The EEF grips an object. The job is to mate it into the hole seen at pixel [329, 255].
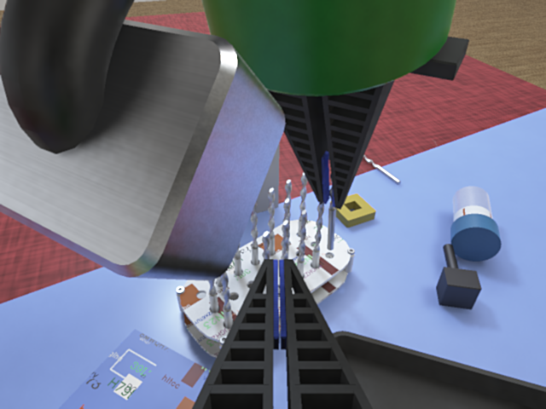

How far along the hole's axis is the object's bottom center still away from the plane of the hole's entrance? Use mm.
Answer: 10.1 mm

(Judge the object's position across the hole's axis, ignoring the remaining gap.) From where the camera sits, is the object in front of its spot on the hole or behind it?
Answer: in front

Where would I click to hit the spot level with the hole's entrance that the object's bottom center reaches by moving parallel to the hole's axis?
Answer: (328, 261)

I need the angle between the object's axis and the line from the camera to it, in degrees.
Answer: 52 deg

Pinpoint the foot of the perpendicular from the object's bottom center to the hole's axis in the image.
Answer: (331, 242)

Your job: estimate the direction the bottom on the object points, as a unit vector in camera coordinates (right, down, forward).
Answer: [0.04, 0.85, 0.53]

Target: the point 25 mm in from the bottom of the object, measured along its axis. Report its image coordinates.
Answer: (332, 212)

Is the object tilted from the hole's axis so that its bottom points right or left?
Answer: right

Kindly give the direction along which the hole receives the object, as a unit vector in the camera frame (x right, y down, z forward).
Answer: [0.00, 0.79, 0.61]

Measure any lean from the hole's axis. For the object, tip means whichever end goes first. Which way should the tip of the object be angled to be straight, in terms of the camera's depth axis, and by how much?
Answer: Away from the camera, 5°

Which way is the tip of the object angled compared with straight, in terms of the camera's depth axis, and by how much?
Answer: Toward the camera, 5°

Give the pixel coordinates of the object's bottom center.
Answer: (330, 248)
